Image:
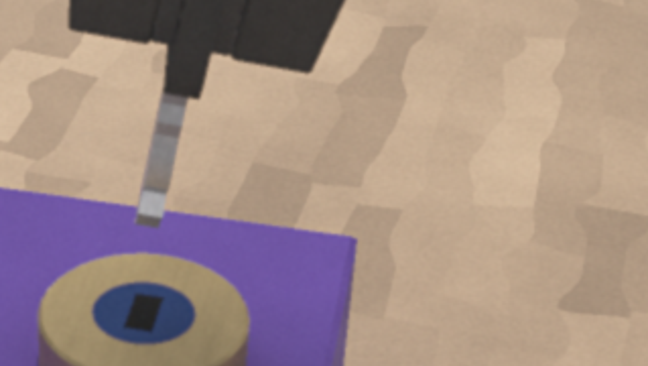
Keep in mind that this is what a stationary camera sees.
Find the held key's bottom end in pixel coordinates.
(147, 221)

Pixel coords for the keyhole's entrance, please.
(143, 312)

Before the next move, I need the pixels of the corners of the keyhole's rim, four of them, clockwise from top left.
(135, 293), (164, 297), (152, 332), (122, 328)

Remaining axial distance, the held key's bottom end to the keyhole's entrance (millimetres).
12 mm

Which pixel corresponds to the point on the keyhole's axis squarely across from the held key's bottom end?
(146, 226)

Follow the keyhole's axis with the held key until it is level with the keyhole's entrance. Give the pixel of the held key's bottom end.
(144, 307)

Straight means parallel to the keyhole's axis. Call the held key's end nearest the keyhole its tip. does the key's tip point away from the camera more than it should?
yes

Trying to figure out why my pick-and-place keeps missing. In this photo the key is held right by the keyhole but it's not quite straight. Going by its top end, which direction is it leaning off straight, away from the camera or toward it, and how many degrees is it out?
Toward the camera, 2°

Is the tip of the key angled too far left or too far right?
Too far left

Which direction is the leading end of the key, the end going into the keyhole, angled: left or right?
left

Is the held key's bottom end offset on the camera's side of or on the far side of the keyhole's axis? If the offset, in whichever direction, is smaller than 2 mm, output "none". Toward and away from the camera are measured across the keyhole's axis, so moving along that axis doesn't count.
none

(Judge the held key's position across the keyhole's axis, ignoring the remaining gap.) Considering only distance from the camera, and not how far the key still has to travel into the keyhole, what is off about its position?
It is too far from the camera

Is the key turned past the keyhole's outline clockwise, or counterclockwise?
counterclockwise

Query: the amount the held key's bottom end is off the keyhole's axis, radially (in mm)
1 mm
